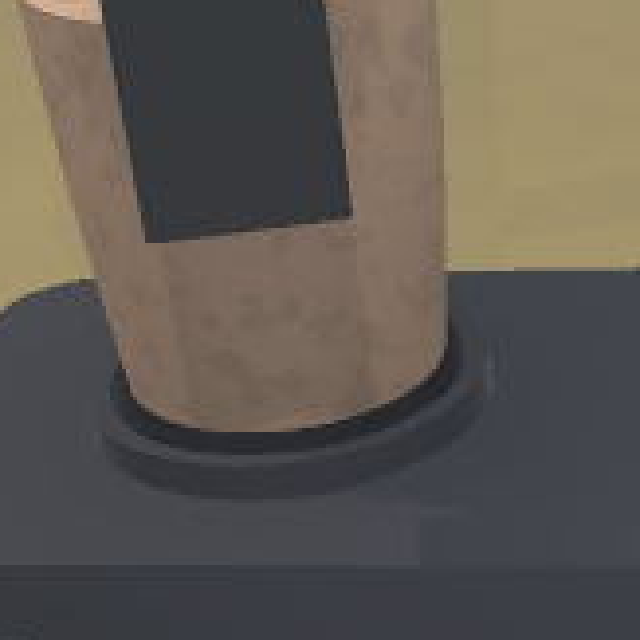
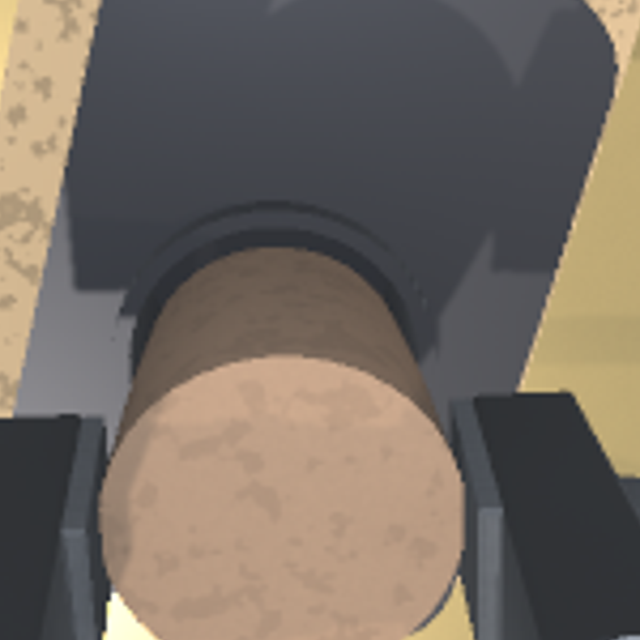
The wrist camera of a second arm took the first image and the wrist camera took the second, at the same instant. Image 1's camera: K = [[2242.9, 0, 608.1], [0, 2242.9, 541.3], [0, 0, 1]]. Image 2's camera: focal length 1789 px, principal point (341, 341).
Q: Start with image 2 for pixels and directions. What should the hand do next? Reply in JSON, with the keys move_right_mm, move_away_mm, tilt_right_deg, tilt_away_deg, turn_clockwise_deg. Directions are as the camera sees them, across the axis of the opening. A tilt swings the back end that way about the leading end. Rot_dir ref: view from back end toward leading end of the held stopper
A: {"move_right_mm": -0.1, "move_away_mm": 0.0, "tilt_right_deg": 0, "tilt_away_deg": 0, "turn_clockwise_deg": 0}
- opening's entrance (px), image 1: (289, 367)
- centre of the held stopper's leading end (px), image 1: (287, 356)
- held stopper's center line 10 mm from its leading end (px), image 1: (270, 244)
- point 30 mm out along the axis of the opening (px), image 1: (233, 13)
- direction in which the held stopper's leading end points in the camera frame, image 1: [0.07, 0.85, 0.52]
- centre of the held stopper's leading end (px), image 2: (275, 367)
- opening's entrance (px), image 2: (274, 364)
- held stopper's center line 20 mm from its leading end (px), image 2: (279, 455)
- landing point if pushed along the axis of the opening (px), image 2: (275, 363)
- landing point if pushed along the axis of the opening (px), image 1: (289, 367)

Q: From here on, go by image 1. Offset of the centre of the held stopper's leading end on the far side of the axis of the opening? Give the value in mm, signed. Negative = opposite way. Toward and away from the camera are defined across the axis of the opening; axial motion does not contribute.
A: -0.1
